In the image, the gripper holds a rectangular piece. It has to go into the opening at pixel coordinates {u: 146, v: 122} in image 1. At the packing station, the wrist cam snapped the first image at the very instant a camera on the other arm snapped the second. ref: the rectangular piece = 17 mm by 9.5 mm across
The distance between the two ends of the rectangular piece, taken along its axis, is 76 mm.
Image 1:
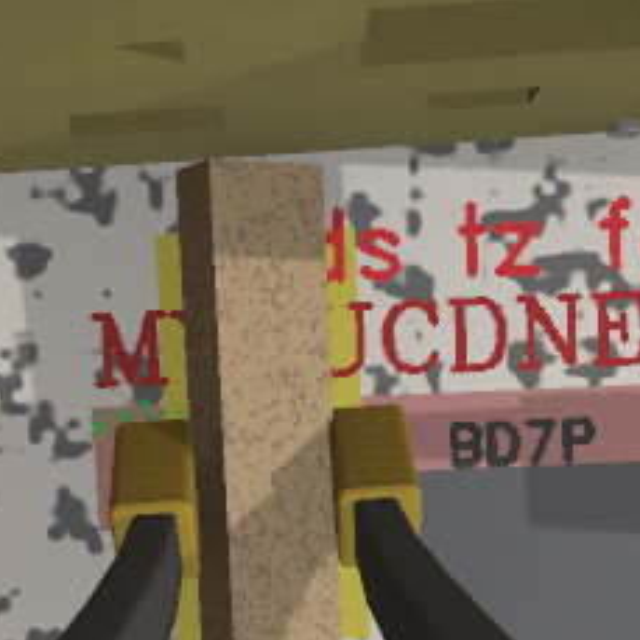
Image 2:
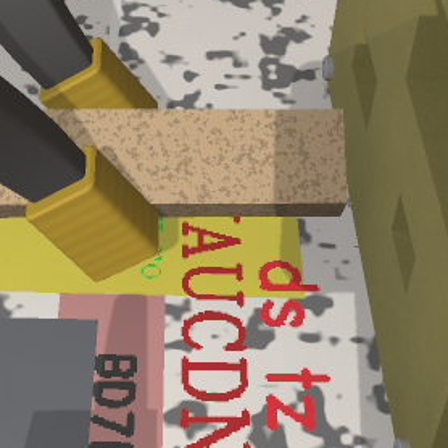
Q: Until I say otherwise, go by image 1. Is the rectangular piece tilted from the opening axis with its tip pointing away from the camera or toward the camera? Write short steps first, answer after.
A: If it were straight, the rectangular piece would be seen about 79° from end-on
It's seen about 82° from end-on
Its rear end leans 82 - 79 = 3° away from the camera, so its tip points toward the camera
Final answer: Toward
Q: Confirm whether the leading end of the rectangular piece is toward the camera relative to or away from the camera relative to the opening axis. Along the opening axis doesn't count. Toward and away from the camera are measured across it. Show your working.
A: Image 1: tip at (248, 166), opening at (146, 122)
Image 2: tip at (341, 163), opening at (363, 73)
Let g be the gap along the axis, d the offset away from image 1's camera, and s the offset to the right in image 1
s ≈ 12.7 mm
In image 1 it looks 6.3 mm out along the axis: 0.97 g + 0.23 d - 0.01 s = 6.3
In image 2 it looks 16.0 mm across the axis (down is positive): 0.76 d + 0.65 s = 16.0
Solving: g = 4.2 mm, d = 10.2 mm
Final answer: Away
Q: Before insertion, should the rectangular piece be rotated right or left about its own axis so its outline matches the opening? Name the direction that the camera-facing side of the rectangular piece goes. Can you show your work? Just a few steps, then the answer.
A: Across its tip, its midline runs from (191, 164) to (303, 169)
Matched to the opening, that would run from (184, 169) to (313, 164)
So it's rolled about 31° right
Final answer: Left
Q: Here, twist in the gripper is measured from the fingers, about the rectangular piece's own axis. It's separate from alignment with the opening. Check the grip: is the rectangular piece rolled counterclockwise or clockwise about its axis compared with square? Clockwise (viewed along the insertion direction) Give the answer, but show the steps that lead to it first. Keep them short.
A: Across its tip, its midline runs from (191, 164) to (303, 169)
Square in the fingers, that would run from (184, 169) to (313, 164)
So it's rolled about 31° clockwise
Final answer: Clockwise
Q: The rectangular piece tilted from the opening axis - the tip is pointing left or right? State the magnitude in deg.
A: Right, 1°
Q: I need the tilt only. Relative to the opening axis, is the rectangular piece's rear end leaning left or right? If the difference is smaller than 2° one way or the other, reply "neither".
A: neither
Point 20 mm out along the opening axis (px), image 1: (158, 284)
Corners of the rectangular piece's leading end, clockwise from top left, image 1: (175, 169), (208, 158), (322, 164), (285, 174)
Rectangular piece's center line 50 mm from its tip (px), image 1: (266, 540)
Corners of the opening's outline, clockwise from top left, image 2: (361, 14), (377, 81), (366, 133), (352, 66)
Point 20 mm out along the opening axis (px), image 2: (253, 70)
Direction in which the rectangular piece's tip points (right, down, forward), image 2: [1.00, 0.00, 0.05]
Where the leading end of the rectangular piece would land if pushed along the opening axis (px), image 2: (364, 163)
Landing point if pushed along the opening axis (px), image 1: (246, 134)
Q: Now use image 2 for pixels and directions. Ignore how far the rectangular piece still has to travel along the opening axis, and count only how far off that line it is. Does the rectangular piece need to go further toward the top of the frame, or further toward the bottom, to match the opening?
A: Further toward the top
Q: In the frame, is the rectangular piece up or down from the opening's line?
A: It's down from the line in the frame.
